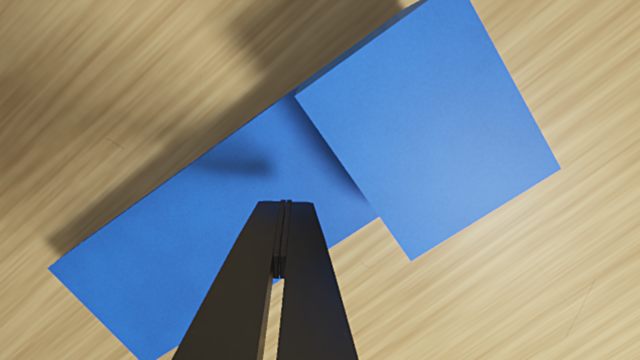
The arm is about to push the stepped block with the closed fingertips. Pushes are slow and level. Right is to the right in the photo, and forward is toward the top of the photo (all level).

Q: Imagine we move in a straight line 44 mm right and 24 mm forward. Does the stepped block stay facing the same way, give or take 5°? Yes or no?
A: Yes

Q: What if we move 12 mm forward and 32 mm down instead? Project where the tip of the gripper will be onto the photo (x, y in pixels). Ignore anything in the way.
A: [290, 149]

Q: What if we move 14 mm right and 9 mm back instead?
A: [330, 236]

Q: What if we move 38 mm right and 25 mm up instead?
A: [433, 244]
